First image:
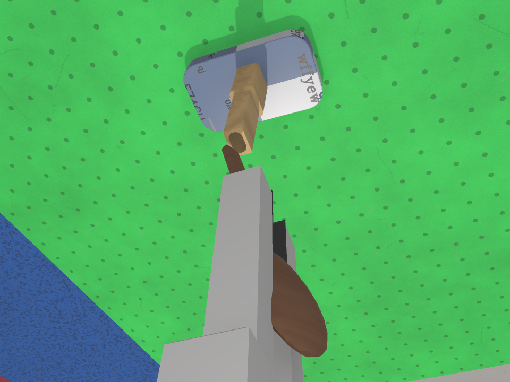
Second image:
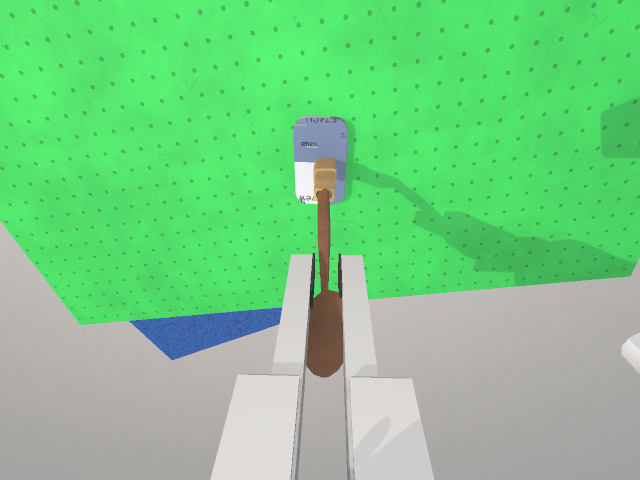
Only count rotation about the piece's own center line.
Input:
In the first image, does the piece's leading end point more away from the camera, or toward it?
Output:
away
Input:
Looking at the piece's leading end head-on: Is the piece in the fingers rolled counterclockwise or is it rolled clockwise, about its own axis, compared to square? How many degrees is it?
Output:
31 degrees clockwise
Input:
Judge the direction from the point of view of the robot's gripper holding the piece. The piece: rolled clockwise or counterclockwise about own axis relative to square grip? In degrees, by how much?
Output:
31 degrees counterclockwise
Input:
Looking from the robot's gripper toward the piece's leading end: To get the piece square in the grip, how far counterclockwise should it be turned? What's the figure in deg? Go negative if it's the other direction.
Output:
-31
